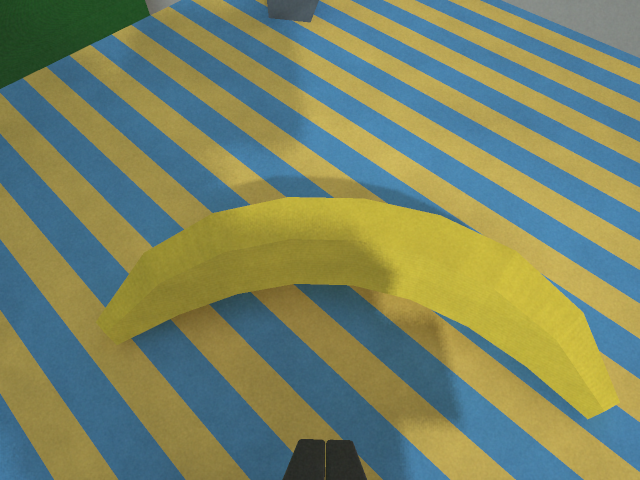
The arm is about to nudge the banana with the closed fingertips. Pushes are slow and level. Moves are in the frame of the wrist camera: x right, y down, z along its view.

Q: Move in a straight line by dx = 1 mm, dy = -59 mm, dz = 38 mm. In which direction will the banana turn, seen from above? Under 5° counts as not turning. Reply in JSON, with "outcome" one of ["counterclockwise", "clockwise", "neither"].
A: {"outcome": "clockwise"}
